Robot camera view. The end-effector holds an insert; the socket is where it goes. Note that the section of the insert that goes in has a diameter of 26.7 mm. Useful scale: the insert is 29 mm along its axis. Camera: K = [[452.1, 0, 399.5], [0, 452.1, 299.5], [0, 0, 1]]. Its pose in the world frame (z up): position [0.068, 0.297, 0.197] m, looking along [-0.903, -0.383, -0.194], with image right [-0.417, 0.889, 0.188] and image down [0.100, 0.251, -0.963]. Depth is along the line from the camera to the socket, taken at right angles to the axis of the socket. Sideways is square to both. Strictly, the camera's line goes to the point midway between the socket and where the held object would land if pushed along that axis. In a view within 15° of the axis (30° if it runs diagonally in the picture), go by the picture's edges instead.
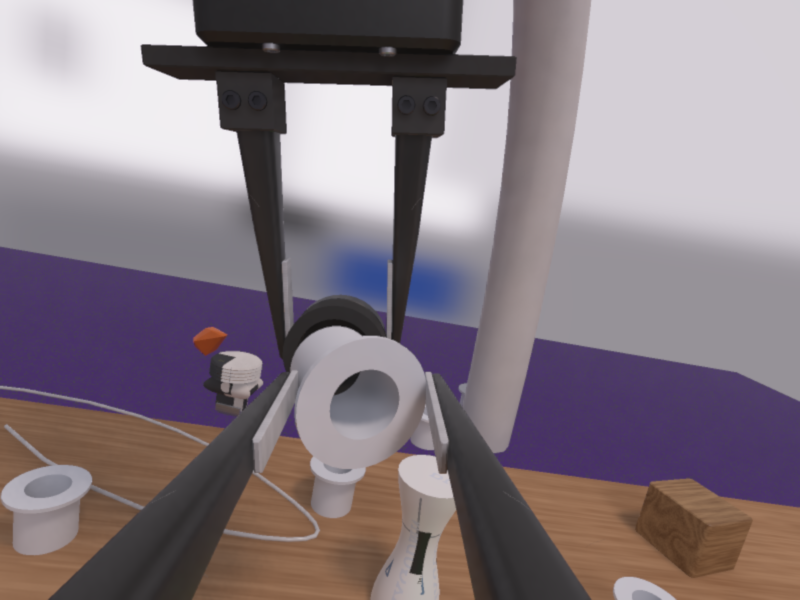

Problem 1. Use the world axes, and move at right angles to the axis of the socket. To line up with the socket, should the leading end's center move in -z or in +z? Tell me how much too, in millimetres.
-z, 1.7 mm

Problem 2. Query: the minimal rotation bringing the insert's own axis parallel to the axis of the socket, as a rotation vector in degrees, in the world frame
[-1, 2, -24]

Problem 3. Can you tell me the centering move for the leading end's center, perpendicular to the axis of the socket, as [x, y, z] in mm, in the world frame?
[0.5, -0.9, -1.7]

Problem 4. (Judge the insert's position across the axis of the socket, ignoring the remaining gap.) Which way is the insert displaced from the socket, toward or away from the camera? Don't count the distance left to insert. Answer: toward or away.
toward

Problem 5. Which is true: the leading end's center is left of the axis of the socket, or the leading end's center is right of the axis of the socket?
Right

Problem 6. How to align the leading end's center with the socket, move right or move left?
Left

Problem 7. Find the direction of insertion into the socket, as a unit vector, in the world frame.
[-0.89, -0.45, -0.02]
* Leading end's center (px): x=332, y=367
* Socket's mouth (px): x=334, y=356
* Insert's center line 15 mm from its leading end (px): x=348, y=385
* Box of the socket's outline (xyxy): [296, 319, 372, 392]
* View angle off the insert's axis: 26°
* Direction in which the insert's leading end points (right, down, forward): [-0.42, -0.20, 0.88]
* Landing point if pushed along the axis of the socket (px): x=338, y=352
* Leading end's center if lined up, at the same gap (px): x=329, y=371
